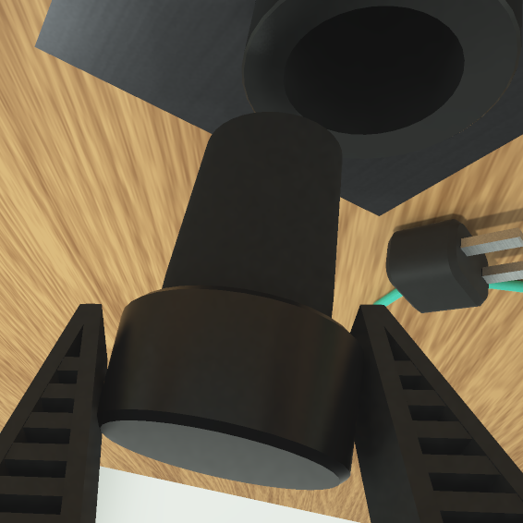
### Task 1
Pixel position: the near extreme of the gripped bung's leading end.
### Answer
[275, 111]

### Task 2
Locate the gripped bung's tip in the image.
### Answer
[272, 157]

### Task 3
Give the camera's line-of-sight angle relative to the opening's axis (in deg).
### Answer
44.5

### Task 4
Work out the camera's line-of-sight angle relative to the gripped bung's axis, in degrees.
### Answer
53.1

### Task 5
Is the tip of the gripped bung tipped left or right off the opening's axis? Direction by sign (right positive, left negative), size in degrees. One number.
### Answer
0.1

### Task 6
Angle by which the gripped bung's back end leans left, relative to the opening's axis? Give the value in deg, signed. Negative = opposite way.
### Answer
0.1

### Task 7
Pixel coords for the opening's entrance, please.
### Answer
[368, 77]

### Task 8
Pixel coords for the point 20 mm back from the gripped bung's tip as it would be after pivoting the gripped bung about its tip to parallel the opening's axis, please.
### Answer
[250, 271]

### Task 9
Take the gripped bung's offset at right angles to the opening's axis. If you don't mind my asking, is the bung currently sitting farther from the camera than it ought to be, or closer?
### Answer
farther

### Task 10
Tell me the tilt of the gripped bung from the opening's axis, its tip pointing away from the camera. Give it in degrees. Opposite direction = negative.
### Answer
-2.0

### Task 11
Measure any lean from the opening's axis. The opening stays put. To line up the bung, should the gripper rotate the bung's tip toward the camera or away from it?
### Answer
Rotate the tip 2.0° away from the camera.
